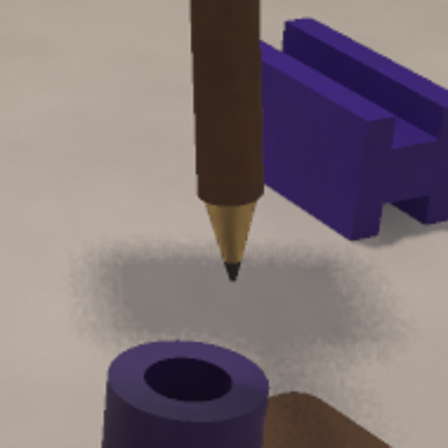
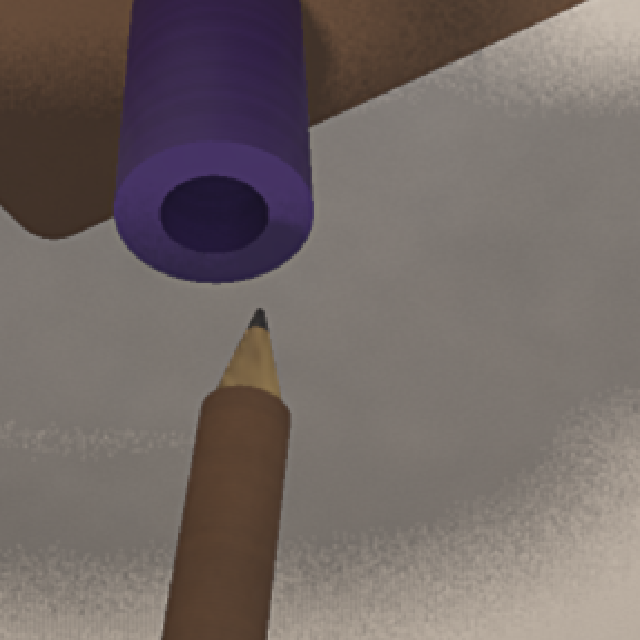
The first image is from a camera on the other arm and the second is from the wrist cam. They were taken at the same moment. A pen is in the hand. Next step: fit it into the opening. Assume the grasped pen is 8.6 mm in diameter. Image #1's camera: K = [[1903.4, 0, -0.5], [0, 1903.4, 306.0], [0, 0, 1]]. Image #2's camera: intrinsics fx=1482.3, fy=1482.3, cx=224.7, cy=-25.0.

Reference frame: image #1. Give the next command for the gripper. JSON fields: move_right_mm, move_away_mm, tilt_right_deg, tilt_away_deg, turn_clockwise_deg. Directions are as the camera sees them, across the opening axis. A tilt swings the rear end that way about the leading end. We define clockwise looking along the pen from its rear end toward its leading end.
{"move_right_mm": -4.5, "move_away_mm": -2.0, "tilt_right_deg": 7, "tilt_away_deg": 1, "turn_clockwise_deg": 0}
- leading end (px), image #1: (233, 280)
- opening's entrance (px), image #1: (188, 379)
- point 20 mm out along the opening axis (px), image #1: (201, 246)
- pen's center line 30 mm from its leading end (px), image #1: (226, 67)
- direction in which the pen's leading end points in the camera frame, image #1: [0.08, 0.88, 0.46]
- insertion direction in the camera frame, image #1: [-0.04, 0.88, 0.47]
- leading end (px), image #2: (260, 311)
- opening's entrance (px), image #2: (214, 215)
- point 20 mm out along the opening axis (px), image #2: (212, 362)
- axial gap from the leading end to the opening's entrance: 14.6 mm
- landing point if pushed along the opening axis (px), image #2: (258, 206)
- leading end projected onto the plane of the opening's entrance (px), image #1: (222, 375)

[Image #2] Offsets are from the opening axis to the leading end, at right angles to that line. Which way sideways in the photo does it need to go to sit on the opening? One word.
left

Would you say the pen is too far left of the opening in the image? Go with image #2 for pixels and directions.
No

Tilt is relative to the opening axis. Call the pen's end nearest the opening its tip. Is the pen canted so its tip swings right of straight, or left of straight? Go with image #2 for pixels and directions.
Right

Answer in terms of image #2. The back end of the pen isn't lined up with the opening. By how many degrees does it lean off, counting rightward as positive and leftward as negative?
-7.2°
